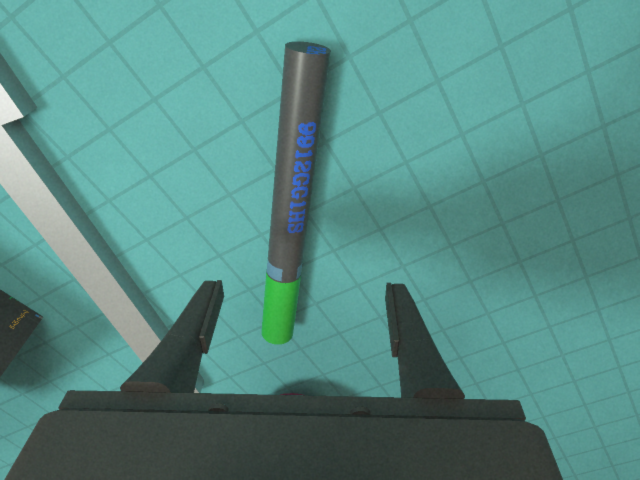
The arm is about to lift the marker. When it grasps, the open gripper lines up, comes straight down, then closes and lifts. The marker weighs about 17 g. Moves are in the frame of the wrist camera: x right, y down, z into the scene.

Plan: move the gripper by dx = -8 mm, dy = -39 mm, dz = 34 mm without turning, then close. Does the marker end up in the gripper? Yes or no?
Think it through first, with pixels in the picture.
Open fingertips: [221, 188] and [356, 189]
Their height above the table: 5 mm
Way in: clear.
The fingers overlap it by 11 mm from their tips.
Width at the pads: 16 mm
Once gripped, the pads press on it about 5° from head-on.
Weight: about 17 g
Center of mass: [289, 218], 12 mm horizontally from the middle of where it's gripped
The pads can hold that.
Answer: Yes

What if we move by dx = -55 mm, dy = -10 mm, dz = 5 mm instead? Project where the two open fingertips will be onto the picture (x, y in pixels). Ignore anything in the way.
[75, 258] and [231, 261]

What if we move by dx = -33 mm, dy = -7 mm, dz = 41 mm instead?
[166, 262] and [296, 264]

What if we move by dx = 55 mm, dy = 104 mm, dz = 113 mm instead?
[355, 445] and [453, 448]
